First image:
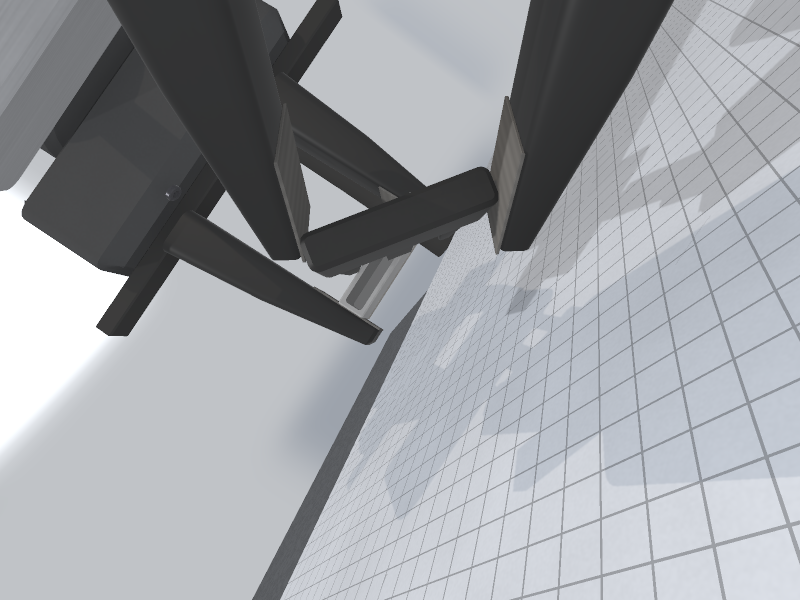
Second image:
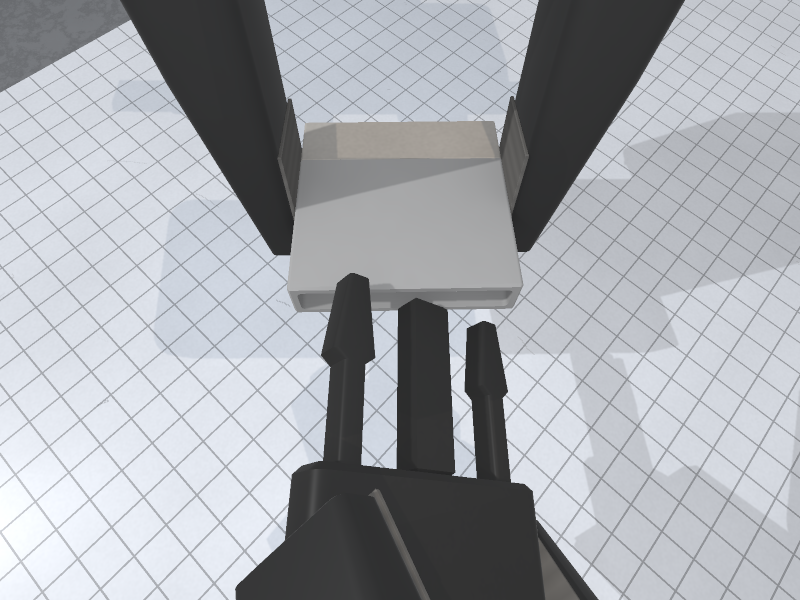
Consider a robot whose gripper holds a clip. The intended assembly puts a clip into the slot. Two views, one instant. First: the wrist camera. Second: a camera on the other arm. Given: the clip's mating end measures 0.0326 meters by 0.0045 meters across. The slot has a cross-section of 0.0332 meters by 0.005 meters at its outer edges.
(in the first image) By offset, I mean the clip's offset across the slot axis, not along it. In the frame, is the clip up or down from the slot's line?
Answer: It's up from the line in the frame.
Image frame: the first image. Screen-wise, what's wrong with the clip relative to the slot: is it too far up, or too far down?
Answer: It's too far up on the screen.
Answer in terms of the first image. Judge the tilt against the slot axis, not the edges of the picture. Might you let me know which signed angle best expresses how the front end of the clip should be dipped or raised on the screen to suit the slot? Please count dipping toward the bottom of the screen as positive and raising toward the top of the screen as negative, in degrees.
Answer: +2°
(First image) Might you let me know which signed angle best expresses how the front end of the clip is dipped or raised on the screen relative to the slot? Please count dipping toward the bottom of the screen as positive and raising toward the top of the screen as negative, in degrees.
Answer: -2°
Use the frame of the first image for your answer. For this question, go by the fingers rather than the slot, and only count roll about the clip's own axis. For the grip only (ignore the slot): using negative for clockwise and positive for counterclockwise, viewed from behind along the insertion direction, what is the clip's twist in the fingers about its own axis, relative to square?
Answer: 19°
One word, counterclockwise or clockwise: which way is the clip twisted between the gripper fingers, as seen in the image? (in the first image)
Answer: counterclockwise
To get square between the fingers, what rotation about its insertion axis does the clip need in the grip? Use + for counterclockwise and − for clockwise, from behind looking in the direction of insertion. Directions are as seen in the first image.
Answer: -19°
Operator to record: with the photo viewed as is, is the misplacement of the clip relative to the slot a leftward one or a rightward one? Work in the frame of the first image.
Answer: Rightward
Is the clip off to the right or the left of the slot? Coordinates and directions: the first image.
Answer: It's off to the right.
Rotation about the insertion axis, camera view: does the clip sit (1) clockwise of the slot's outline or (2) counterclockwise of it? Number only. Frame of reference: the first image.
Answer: 1
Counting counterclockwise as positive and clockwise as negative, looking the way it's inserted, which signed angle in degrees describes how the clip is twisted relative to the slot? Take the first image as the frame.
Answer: -36°
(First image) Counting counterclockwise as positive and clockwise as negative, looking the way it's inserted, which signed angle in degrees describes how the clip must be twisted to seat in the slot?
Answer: 36°
